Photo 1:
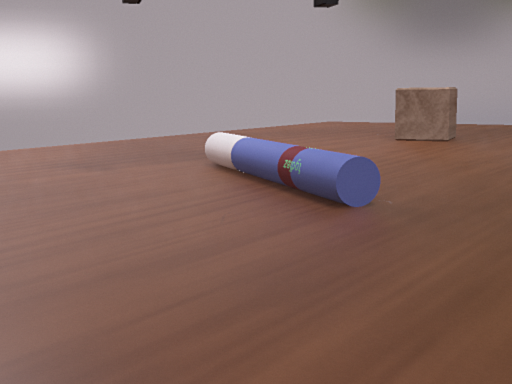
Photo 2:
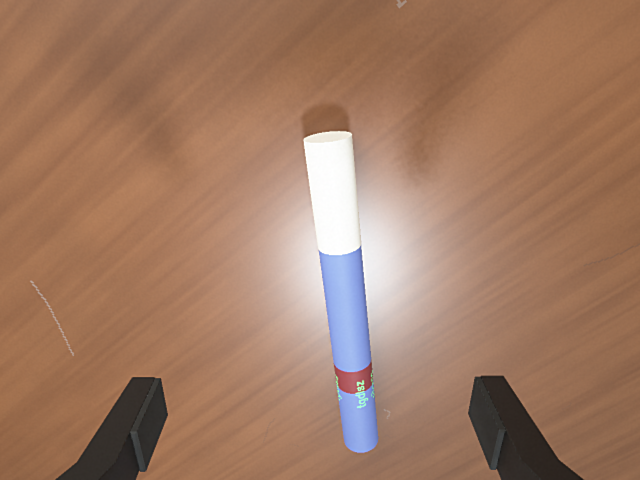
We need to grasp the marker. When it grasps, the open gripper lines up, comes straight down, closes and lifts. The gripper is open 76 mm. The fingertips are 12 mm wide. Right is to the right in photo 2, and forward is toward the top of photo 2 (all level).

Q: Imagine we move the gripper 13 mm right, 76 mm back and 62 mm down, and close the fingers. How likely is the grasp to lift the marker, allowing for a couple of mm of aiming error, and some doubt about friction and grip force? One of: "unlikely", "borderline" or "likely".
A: borderline

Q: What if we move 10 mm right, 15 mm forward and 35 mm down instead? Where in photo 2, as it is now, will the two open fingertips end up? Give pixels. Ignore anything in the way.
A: (226, 273) and (474, 272)

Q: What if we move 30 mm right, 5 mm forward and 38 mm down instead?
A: (291, 295) and (528, 294)

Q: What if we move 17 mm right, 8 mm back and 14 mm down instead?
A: (245, 380) and (512, 379)
